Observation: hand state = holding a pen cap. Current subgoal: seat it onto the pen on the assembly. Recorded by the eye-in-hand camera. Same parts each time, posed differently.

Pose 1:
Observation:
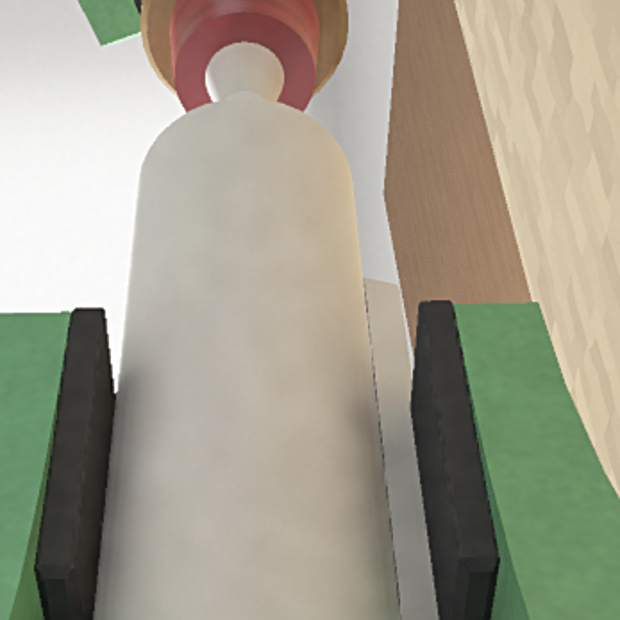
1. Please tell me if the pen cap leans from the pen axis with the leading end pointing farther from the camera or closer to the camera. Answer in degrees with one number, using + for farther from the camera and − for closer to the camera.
0
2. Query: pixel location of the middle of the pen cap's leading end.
(245, 192)
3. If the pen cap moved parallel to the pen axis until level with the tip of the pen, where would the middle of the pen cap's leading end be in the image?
(244, 113)
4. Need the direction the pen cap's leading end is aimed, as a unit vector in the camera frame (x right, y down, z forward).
[-0.01, -0.69, 0.73]

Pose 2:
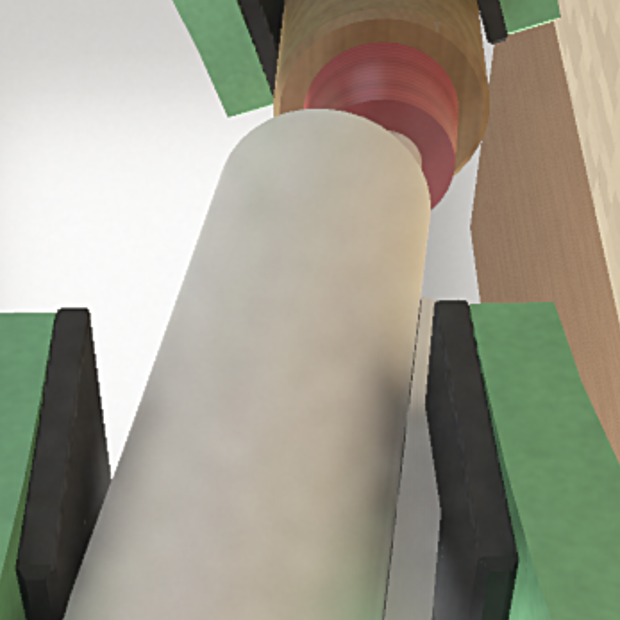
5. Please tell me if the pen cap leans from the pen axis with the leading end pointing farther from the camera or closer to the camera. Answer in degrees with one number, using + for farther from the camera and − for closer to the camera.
1
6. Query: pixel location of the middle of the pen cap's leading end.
(323, 204)
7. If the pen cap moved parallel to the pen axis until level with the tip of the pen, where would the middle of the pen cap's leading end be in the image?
(324, 179)
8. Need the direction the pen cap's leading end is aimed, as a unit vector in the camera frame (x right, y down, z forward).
[0.16, -0.65, 0.75]

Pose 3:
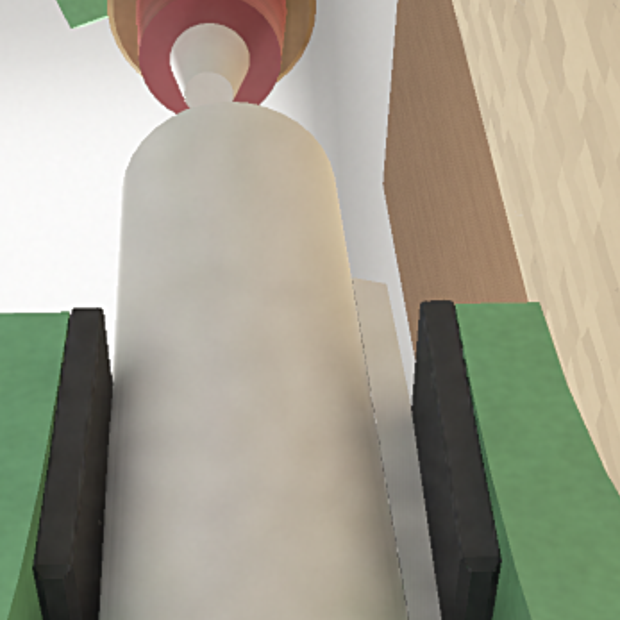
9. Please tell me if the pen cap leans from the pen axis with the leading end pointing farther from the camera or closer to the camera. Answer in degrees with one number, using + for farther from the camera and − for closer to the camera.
1
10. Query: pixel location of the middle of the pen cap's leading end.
(228, 196)
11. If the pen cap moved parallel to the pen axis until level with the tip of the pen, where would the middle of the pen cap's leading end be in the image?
(229, 112)
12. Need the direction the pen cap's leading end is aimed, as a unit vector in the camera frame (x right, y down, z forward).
[-0.04, -0.67, 0.74]

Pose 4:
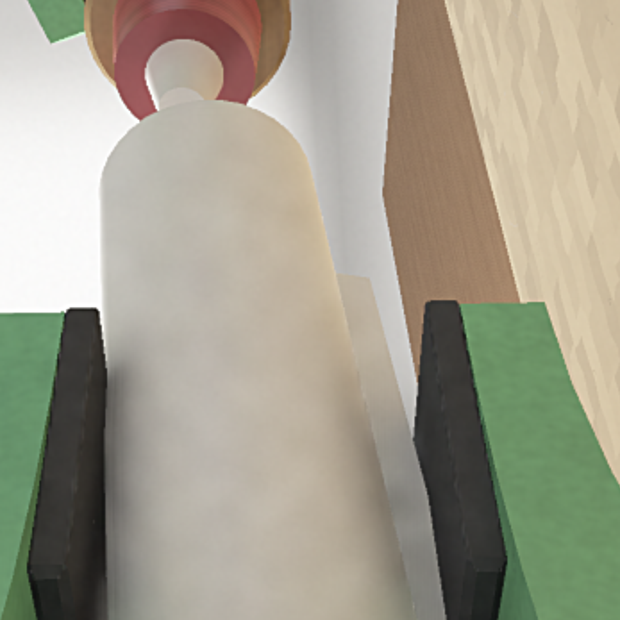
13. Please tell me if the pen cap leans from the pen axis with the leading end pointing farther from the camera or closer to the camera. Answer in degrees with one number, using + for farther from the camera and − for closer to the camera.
1
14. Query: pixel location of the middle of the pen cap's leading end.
(206, 194)
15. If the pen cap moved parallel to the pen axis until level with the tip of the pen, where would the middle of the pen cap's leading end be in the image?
(209, 109)
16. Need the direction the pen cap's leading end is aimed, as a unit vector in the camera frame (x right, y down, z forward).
[-0.09, -0.68, 0.73]
